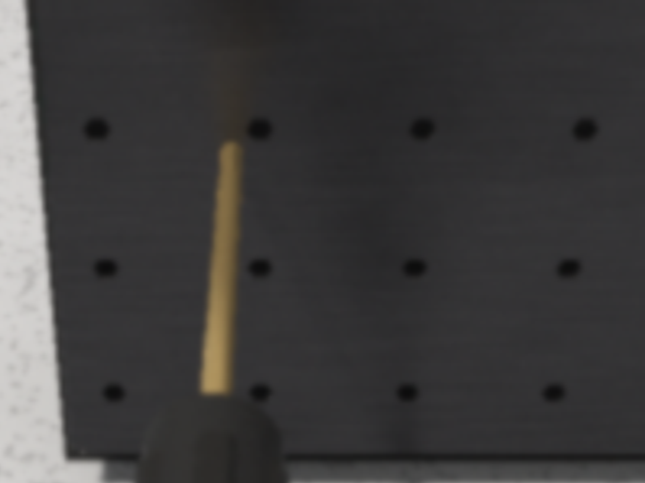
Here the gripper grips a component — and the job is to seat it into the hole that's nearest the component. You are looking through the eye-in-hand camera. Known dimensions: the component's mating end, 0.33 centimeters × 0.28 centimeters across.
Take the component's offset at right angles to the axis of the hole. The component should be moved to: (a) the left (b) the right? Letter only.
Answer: b
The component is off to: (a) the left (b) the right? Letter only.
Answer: a
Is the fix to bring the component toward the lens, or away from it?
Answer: Toward the lens, 3.5 mm.
